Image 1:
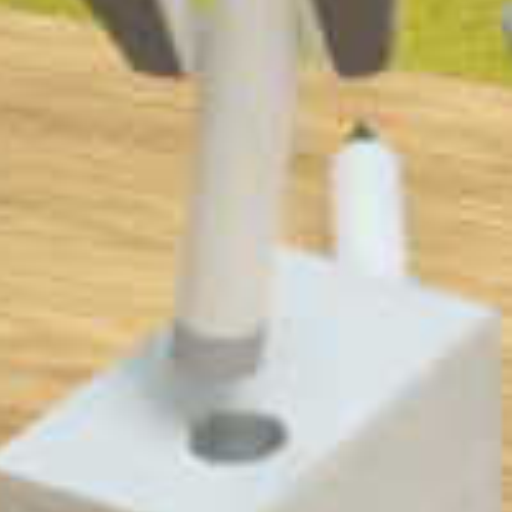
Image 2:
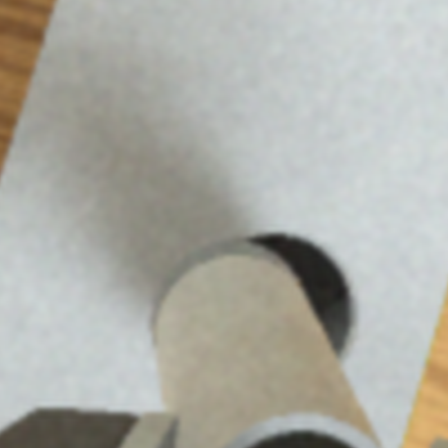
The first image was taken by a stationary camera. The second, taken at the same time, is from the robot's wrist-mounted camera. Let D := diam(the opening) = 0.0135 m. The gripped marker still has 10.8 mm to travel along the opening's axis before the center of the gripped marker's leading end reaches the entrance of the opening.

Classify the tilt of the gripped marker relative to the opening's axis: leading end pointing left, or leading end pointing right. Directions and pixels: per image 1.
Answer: left

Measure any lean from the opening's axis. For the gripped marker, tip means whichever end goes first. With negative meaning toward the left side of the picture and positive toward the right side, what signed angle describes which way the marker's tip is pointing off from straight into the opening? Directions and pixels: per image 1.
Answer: -9°

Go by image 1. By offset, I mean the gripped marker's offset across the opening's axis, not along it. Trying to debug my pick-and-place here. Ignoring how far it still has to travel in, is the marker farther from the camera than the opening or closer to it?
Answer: Farther

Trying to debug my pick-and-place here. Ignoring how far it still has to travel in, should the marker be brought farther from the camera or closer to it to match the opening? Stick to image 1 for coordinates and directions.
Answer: Closer

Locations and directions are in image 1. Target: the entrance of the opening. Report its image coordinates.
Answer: (237, 434)

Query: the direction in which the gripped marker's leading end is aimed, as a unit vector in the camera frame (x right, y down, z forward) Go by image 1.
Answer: [-0.21, 0.87, 0.44]

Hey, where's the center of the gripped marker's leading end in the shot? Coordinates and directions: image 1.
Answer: (215, 362)

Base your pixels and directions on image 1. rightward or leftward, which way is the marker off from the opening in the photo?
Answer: leftward

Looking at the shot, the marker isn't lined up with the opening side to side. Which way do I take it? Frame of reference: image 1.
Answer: Right

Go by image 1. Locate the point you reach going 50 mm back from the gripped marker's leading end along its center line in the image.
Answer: (251, 57)

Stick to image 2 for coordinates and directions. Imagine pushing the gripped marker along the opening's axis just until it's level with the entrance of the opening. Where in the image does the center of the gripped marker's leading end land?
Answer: (240, 294)

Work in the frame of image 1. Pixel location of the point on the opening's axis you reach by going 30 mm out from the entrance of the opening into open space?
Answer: (225, 252)

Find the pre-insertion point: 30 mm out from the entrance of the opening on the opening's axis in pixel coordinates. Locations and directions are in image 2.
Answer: (243, 387)

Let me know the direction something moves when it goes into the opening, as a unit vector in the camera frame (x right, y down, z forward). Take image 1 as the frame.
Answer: [-0.05, 0.90, 0.44]

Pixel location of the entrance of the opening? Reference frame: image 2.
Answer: (275, 313)

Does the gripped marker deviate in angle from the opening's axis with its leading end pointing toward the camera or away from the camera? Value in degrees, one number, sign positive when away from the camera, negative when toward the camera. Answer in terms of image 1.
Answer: 3

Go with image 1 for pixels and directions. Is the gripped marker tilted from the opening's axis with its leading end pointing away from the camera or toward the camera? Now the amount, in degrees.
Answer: away, 3°

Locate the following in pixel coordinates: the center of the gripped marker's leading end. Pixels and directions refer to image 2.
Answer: (227, 318)

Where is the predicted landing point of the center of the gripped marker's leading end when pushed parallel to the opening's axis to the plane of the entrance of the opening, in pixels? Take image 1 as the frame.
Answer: (220, 426)

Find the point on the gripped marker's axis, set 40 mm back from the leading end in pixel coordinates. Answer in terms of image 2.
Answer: (264, 428)
